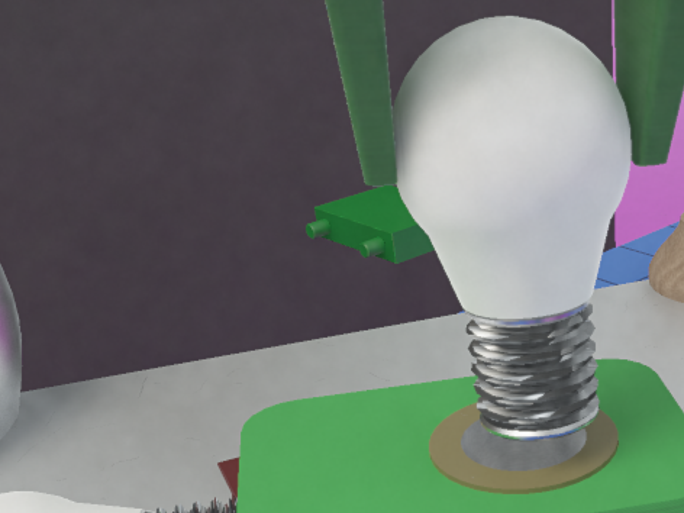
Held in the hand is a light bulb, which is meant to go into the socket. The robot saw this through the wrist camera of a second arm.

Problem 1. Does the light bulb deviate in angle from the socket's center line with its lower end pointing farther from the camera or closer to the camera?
closer

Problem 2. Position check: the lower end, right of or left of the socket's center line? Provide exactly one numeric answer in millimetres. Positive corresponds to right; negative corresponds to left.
3.7

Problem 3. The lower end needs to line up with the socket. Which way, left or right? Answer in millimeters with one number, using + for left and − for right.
3.7

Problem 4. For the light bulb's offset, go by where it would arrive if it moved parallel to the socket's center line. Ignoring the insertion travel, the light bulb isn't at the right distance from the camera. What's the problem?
It's too close to the camera.

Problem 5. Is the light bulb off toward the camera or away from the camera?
toward the camera

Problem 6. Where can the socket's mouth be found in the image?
[523, 437]

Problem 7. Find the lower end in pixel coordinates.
[539, 416]

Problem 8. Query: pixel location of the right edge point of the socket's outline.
[586, 433]

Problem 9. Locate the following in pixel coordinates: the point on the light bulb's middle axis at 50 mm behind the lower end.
[513, 171]

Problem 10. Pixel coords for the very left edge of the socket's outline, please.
[461, 441]

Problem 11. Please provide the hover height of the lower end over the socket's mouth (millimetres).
7.0 mm

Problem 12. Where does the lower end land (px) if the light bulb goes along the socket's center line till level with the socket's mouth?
[541, 445]

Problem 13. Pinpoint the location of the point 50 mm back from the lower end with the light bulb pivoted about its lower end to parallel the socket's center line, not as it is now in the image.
[524, 176]
